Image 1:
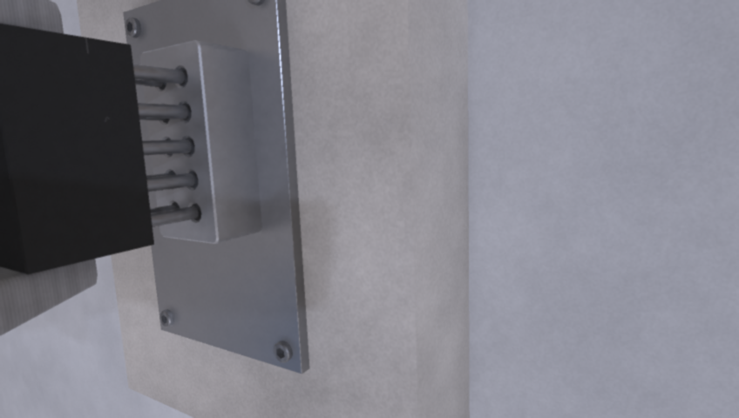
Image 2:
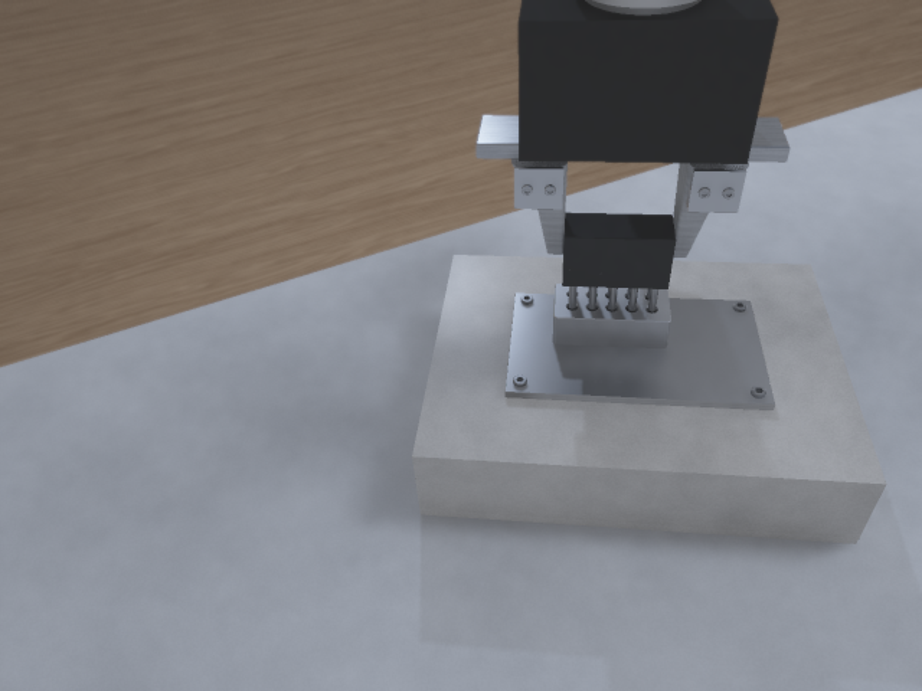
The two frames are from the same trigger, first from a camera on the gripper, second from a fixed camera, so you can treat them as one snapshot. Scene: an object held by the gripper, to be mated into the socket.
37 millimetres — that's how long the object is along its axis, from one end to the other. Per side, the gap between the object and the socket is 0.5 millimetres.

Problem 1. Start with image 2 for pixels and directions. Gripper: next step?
It's lined up and straight, so slide it straight in.

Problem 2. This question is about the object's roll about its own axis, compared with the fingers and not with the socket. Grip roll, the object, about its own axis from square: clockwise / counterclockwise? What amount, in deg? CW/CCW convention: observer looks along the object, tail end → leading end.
0°
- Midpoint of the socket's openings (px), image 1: (177, 146)
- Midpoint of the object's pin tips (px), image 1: (176, 146)
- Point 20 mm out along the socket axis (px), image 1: (90, 150)
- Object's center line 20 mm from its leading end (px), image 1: (90, 150)
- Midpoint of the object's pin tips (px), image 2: (611, 301)
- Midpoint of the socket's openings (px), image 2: (611, 301)
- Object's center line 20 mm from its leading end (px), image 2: (615, 262)
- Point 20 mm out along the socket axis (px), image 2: (615, 262)
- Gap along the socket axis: 0.1 mm
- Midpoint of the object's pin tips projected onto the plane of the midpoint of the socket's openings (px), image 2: (611, 301)
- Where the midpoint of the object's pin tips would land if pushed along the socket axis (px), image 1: (177, 146)

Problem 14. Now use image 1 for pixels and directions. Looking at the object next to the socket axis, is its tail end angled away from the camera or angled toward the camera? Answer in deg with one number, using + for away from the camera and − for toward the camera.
0
